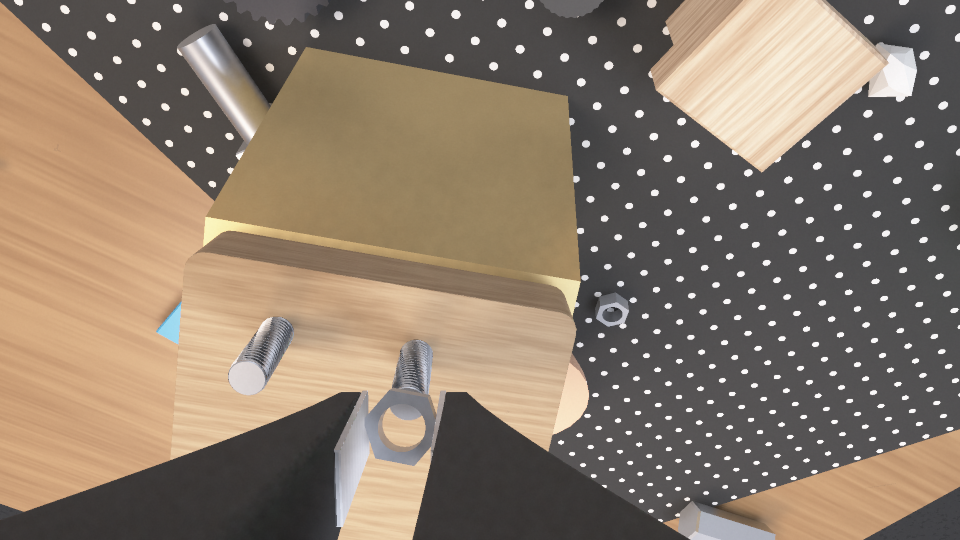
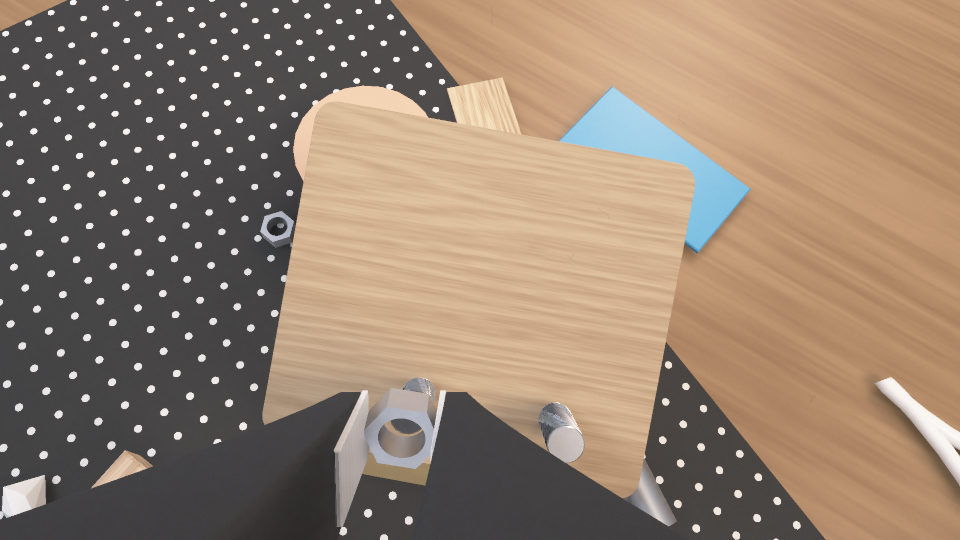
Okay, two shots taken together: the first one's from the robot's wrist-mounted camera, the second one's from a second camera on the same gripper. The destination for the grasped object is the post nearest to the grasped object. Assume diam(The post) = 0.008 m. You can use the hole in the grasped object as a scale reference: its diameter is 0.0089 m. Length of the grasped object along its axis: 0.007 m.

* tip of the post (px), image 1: (407, 404)
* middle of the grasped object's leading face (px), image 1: (405, 423)
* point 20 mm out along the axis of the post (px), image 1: (398, 456)
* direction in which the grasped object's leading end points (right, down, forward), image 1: [0.00, 0.08, 1.00]
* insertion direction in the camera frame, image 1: [-0.01, -0.29, 0.96]
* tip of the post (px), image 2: (408, 415)
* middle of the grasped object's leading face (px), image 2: (405, 417)
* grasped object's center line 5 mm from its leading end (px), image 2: (402, 432)
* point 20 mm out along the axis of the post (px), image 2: (396, 439)
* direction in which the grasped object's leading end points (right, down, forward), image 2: [0.00, -0.39, 0.92]
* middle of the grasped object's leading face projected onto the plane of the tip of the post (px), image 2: (408, 411)
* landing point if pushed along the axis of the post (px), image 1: (407, 408)
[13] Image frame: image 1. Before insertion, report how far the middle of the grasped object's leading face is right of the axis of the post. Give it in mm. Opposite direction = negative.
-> 0
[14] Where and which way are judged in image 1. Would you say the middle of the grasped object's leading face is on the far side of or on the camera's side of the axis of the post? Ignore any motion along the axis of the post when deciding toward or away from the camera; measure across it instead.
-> far side
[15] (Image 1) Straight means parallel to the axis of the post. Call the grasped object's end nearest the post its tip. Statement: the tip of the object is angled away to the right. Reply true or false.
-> true
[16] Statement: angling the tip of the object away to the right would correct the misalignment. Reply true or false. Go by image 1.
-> false
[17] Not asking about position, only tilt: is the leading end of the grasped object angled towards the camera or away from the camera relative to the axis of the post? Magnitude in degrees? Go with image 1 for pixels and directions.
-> 22° away
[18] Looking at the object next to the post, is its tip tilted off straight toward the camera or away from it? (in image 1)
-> Its tip is tilted off away from the camera.
